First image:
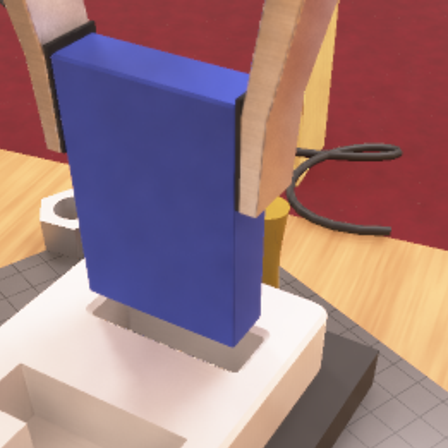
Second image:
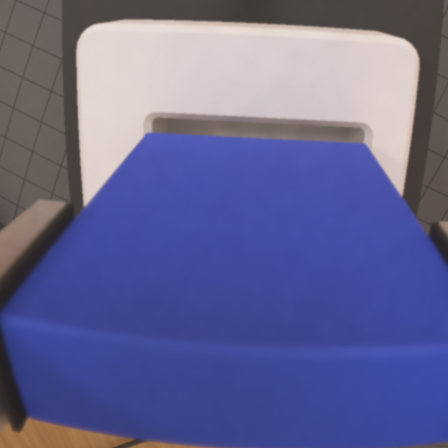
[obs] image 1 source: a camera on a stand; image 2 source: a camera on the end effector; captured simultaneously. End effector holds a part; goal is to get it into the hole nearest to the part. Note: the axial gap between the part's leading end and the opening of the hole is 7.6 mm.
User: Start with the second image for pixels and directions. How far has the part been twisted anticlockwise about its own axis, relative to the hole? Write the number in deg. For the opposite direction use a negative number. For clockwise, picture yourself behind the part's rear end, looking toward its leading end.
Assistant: 0

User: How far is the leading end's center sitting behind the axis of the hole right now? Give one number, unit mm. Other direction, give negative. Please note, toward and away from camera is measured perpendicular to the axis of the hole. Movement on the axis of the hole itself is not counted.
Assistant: 0.4
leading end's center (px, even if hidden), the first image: x=174, y=304
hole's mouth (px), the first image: x=176, y=321
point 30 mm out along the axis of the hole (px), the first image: x=172, y=249
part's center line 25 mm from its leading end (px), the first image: x=169, y=243
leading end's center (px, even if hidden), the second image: x=254, y=171
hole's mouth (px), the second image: x=256, y=160
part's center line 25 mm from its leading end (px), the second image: x=252, y=211
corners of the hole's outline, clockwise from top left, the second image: x=150, y=118, x=366, y=129, x=358, y=199, x=151, y=188
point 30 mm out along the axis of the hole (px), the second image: x=254, y=204
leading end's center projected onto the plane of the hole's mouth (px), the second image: x=255, y=161
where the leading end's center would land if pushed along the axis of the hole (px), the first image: x=175, y=321

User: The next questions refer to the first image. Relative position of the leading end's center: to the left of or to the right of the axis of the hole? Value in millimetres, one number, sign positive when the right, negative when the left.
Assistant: -0.6

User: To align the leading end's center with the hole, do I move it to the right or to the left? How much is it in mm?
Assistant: right, 0.6 mm
